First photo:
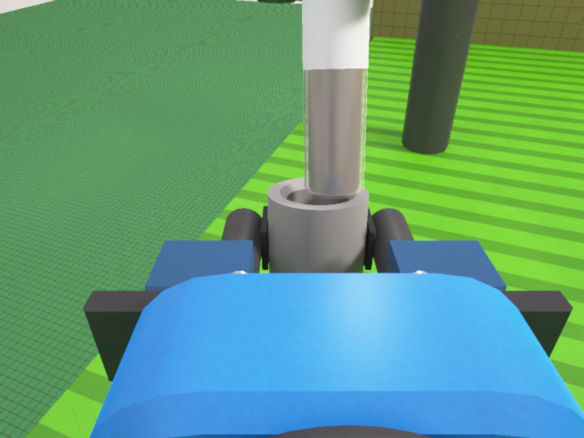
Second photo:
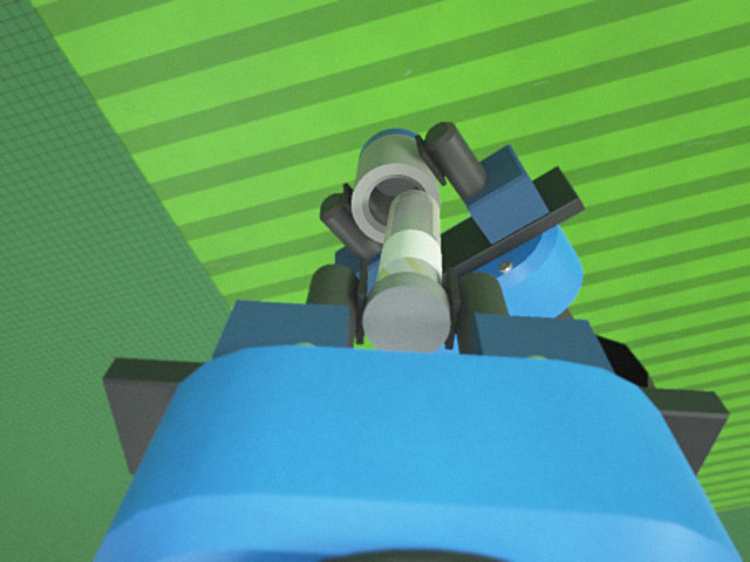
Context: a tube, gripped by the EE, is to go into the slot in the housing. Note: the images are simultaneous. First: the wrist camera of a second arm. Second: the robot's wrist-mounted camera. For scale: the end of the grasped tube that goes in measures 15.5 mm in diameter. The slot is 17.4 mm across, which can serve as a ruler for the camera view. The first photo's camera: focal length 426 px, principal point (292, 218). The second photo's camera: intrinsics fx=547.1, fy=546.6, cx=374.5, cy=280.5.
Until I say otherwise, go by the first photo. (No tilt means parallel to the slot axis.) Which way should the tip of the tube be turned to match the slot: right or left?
Left
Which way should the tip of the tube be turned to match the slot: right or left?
Left
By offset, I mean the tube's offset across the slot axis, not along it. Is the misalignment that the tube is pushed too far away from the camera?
No
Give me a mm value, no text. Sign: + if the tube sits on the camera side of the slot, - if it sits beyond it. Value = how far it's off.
4
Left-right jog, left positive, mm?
4 mm
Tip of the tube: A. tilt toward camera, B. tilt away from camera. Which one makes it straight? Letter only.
B
